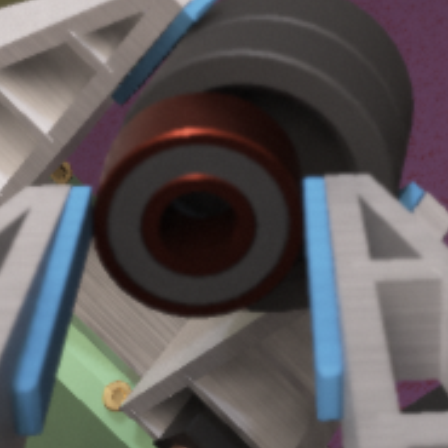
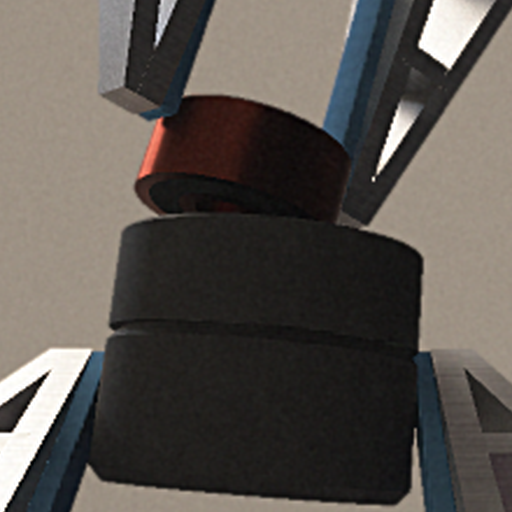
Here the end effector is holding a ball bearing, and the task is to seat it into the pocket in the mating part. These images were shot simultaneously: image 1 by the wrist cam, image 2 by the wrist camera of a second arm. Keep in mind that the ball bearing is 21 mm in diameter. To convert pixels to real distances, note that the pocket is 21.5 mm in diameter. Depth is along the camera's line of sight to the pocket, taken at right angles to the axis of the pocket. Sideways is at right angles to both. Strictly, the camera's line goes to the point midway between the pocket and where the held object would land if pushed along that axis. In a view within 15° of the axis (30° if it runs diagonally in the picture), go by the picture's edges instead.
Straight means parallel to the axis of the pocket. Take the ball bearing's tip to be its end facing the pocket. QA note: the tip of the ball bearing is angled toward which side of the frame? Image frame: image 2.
Left

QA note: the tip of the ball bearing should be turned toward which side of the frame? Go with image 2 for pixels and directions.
Right

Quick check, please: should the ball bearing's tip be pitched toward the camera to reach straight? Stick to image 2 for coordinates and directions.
No

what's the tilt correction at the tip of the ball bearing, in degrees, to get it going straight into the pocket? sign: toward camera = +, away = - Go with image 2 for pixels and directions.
-6°

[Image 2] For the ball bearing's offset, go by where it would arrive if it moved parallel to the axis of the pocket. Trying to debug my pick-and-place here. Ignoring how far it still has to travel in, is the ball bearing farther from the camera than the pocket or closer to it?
Closer

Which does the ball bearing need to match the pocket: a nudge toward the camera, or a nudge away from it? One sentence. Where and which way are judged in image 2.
It needs a nudge away from the camera.

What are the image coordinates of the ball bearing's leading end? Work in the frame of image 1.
[203, 183]

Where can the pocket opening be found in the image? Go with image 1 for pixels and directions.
[251, 186]

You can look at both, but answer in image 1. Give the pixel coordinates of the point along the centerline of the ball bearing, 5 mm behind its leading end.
[200, 208]

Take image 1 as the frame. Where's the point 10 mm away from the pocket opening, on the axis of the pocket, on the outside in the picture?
[229, 235]

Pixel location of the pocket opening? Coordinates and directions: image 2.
[273, 246]

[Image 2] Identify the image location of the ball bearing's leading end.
[232, 216]

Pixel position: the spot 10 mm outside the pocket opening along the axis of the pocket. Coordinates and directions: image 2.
[282, 152]

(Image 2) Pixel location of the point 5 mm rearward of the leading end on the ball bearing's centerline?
[246, 172]

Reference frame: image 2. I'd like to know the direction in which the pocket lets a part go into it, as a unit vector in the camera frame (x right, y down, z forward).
[-0.08, 0.94, -0.32]

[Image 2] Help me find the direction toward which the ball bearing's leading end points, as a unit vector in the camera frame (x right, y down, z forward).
[-0.24, 0.87, -0.43]

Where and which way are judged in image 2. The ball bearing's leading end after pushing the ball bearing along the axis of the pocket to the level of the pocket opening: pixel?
[230, 238]

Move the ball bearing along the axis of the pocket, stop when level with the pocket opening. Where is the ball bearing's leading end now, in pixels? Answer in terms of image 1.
[208, 173]
